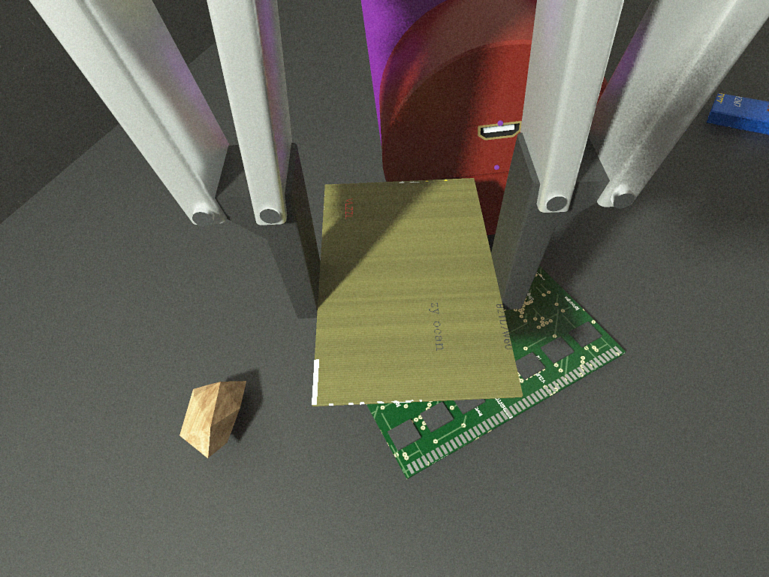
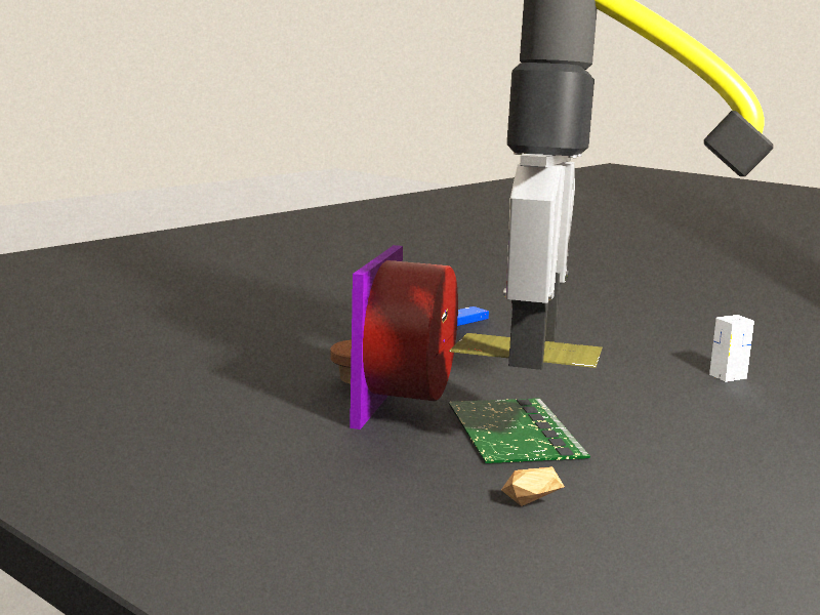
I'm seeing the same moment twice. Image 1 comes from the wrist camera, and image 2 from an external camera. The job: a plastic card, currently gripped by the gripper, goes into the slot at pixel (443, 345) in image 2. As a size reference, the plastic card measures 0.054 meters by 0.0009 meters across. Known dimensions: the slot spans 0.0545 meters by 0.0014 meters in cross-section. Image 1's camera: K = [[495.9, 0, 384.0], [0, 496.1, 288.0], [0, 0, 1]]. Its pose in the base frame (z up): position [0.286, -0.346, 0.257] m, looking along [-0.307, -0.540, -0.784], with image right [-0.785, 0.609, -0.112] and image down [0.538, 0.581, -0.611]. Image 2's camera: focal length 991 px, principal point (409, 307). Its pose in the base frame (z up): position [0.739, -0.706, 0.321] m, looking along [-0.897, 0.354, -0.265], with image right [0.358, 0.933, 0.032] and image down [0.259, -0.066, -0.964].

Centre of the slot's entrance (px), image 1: (496, 173)
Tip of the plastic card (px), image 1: (399, 181)
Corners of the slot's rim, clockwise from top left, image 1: (431, 179), (562, 165), (561, 168), (431, 182)
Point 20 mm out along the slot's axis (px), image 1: (505, 207)
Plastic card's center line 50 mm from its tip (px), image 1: (408, 290)
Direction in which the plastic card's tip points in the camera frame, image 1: [-0.03, -0.79, 0.62]
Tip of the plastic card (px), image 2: (458, 341)
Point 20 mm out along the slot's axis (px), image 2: (473, 349)
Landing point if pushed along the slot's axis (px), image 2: (430, 338)
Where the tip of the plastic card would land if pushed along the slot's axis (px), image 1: (397, 151)
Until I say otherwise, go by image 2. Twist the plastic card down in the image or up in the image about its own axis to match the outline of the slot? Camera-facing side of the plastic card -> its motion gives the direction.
Down
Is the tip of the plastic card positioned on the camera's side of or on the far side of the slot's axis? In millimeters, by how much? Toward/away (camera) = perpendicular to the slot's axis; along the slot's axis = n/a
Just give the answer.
Camera's side, 42.0 mm
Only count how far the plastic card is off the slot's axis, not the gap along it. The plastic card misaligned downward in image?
No
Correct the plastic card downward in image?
Yes
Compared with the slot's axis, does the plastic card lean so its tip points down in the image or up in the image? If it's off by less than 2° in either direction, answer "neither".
neither
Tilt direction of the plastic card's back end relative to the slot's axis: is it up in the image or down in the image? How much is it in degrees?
0°
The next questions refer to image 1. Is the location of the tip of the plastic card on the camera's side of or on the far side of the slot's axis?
Camera's side
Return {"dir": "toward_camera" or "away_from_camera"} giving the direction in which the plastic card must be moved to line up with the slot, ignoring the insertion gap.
{"dir": "away_from_camera"}
